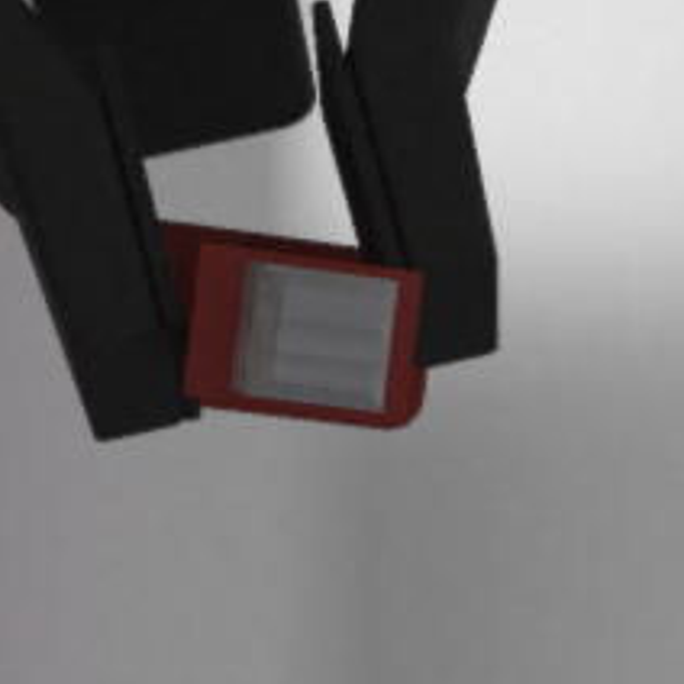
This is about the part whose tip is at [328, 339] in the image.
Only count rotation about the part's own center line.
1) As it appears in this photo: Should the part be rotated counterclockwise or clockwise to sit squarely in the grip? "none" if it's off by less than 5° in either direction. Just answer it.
Counterclockwise
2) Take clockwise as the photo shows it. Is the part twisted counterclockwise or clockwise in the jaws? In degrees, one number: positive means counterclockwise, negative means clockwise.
-20.4
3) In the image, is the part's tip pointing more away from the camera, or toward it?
Toward
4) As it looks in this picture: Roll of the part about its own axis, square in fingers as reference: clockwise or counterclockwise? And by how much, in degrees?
Clockwise, 20.4°
